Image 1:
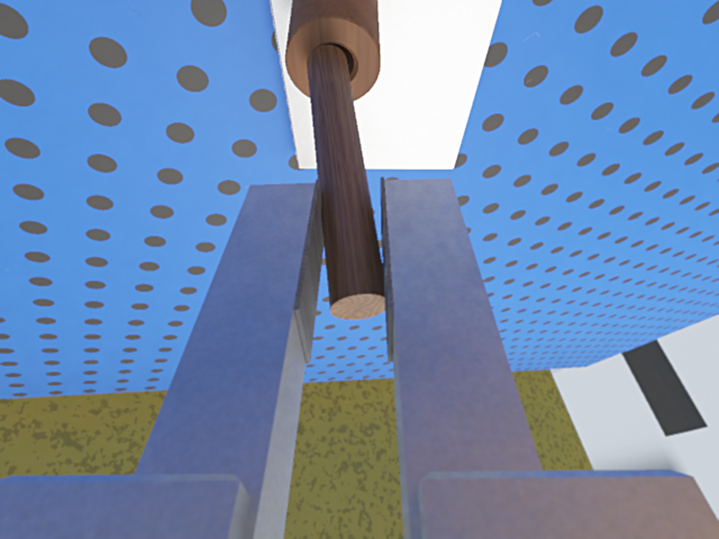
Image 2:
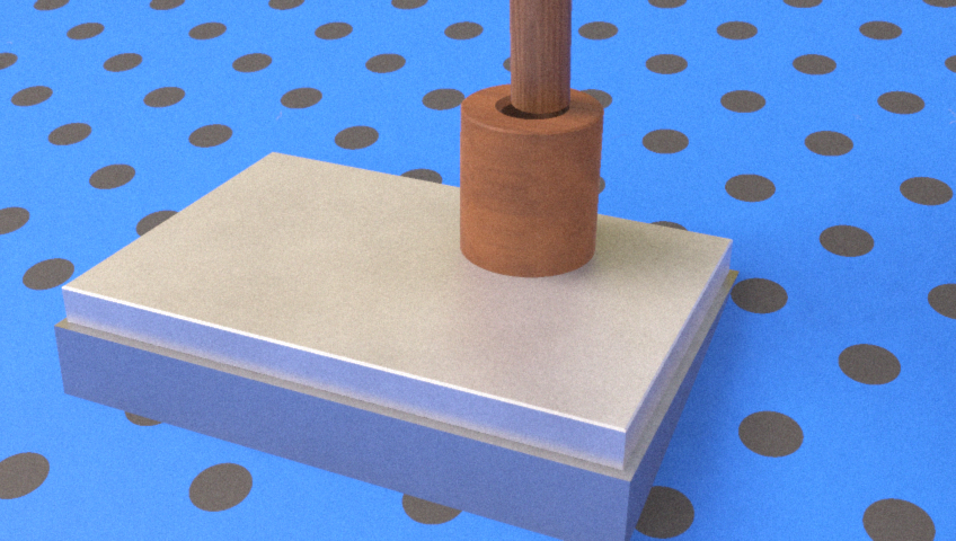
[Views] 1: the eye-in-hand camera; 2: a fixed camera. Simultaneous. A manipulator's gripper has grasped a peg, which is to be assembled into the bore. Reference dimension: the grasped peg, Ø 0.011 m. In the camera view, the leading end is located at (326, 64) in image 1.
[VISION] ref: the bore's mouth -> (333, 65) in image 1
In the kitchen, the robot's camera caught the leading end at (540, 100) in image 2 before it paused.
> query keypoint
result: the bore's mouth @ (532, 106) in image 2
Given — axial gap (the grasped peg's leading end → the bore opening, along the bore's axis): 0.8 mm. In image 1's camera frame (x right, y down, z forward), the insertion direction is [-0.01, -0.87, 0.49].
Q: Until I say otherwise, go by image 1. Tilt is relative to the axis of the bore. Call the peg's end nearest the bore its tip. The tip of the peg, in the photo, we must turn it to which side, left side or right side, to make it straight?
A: right
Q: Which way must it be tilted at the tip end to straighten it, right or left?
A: right
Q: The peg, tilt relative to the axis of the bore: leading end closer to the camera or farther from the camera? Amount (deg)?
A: 1° farther
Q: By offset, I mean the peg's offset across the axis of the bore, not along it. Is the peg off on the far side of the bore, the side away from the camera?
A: No
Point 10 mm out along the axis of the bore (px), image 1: (332, 89)
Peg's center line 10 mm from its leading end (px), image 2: (540, 49)
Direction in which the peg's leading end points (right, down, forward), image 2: [0.03, 0.82, 0.57]
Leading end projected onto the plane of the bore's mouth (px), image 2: (540, 104)
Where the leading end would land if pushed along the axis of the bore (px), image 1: (327, 62)
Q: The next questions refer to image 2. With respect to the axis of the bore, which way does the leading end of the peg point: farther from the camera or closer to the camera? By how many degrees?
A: 6° farther
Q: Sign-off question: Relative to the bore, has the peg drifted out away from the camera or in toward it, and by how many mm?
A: Out away from the camera, 1.2 mm
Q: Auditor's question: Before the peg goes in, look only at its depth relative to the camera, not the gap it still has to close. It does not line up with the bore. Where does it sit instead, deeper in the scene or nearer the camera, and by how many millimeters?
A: Deeper in the scene, 1.2 mm
